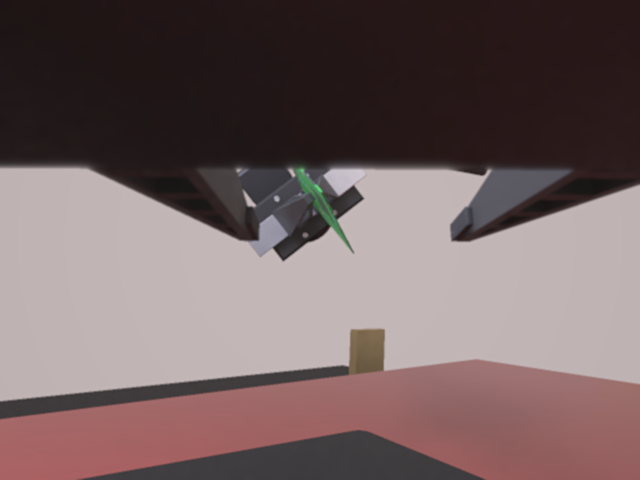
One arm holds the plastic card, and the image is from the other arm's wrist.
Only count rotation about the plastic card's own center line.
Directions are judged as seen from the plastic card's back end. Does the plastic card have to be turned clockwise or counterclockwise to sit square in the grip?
clockwise
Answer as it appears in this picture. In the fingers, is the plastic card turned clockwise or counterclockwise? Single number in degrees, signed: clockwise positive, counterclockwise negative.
+4
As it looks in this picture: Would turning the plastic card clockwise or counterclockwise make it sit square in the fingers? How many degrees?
4° counterclockwise
